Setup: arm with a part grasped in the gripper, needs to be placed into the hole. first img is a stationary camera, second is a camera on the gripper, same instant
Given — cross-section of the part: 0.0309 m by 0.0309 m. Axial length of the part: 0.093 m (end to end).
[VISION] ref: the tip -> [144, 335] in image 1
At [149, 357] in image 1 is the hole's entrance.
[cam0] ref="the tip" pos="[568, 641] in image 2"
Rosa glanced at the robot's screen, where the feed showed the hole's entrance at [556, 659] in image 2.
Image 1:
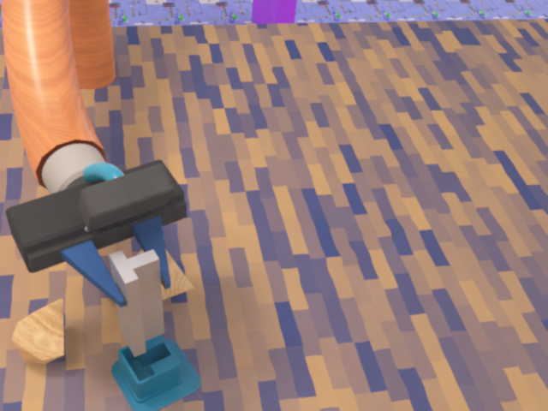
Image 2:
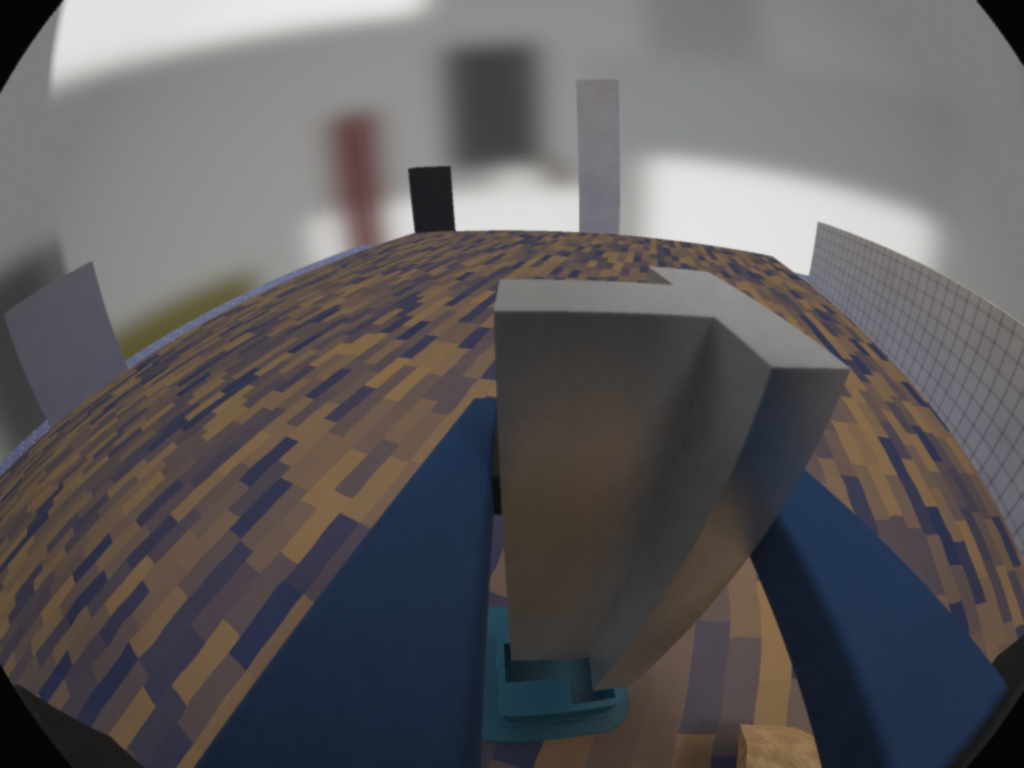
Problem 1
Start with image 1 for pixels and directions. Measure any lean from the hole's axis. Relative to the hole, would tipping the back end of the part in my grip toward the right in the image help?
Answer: Yes
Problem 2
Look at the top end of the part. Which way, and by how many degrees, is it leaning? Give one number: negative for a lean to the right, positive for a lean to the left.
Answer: +2°
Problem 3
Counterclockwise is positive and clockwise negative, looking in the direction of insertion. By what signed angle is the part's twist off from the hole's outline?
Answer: -3°
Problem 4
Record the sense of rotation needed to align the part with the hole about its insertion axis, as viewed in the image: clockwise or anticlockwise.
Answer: anticlockwise
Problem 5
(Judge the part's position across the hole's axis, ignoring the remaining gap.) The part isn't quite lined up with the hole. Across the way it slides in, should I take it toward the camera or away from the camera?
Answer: toward
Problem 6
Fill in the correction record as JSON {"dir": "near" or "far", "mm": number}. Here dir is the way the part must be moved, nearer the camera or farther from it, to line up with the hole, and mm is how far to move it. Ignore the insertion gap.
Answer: {"dir": "near", "mm": 1.6}
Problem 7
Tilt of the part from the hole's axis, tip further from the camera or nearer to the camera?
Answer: further
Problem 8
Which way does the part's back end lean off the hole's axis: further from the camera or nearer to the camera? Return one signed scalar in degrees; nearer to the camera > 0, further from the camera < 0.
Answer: 2
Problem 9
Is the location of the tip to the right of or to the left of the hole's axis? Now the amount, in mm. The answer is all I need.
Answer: 2.7 mm left
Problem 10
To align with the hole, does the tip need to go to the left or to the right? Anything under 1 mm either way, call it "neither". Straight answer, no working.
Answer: right
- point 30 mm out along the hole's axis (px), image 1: [148, 335]
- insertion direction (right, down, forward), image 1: [-0.09, 0.73, 0.67]
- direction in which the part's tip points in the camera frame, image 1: [-0.06, 0.71, 0.70]
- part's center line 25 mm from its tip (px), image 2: [579, 606]
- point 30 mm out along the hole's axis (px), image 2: [560, 632]
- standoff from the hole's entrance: 28.4 mm
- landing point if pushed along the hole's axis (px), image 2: [562, 665]
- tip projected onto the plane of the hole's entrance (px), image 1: [145, 355]
